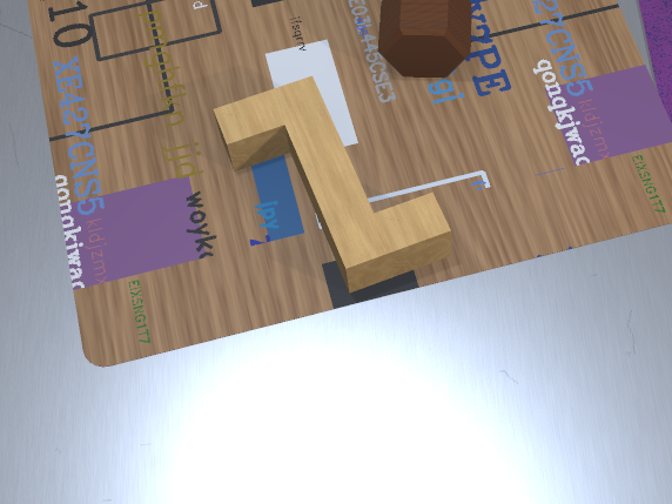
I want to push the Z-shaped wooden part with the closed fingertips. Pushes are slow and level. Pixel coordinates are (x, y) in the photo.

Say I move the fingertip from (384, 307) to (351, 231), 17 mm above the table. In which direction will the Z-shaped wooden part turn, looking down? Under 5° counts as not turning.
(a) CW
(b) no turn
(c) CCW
b
